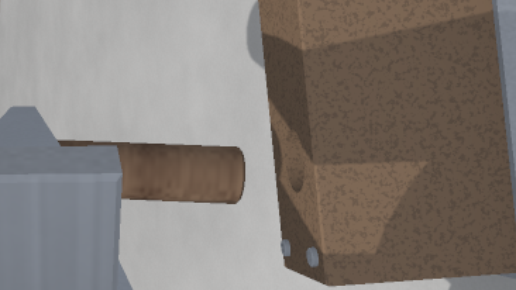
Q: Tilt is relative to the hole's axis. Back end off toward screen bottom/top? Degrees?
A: Toward screen top, 7.6°
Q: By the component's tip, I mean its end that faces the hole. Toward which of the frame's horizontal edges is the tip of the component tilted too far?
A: Toward the bottom edge
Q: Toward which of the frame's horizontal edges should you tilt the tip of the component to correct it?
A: Toward the top edge
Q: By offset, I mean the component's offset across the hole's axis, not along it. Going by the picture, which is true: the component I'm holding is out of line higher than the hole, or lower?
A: lower
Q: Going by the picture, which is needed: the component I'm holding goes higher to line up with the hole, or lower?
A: higher
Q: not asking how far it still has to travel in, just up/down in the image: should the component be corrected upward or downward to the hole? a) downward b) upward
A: b
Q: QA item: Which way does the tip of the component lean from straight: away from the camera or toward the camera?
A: The tip leans 2.3° away from the camera.
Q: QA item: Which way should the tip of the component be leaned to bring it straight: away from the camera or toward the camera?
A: The tip should be leaned 2.3° toward the camera.
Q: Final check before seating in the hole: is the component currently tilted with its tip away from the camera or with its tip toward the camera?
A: It is tilted with its tip 2.3° away from the camera.
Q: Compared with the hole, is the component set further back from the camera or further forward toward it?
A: Further back
